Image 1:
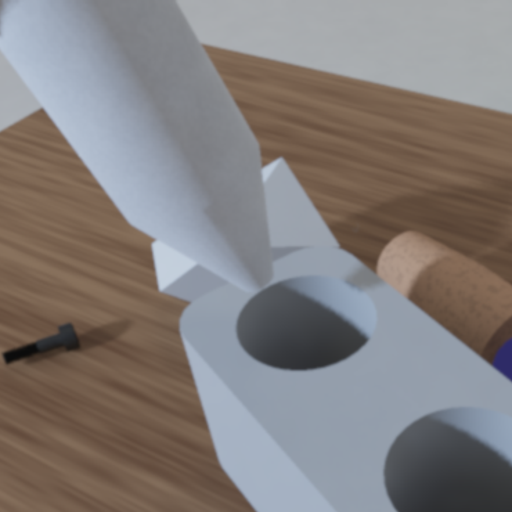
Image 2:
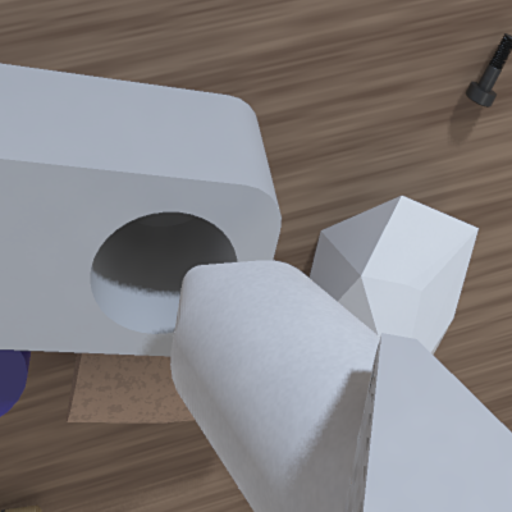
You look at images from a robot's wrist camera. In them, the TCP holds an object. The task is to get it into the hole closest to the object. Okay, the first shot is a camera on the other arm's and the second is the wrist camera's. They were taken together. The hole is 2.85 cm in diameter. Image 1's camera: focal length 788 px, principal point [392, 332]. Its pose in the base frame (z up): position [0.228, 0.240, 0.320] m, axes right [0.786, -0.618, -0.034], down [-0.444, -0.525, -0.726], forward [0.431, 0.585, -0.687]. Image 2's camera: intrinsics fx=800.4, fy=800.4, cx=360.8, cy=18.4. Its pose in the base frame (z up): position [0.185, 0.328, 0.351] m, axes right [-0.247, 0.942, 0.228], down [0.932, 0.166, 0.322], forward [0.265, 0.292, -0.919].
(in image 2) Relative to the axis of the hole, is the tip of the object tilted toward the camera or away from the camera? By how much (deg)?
away, 11°
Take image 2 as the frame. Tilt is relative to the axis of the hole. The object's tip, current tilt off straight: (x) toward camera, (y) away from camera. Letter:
y
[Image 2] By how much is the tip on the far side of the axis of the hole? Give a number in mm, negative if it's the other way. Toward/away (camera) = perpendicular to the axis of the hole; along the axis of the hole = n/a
-5.2
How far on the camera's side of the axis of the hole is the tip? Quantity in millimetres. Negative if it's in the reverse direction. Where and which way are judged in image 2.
5.2
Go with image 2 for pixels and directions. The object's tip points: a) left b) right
a
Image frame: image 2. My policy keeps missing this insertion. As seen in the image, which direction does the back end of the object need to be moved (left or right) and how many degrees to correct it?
Left, 18 degrees
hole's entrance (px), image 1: [306, 320]
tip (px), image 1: [258, 280]
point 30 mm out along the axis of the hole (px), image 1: [288, 194]
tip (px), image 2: [199, 282]
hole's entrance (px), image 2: [165, 274]
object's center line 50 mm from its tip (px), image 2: [330, 429]
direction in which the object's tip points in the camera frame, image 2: [-0.52, -0.11, 0.85]
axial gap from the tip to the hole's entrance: 10.6 mm
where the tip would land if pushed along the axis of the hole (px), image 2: [196, 249]
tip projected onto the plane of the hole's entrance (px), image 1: [266, 321]
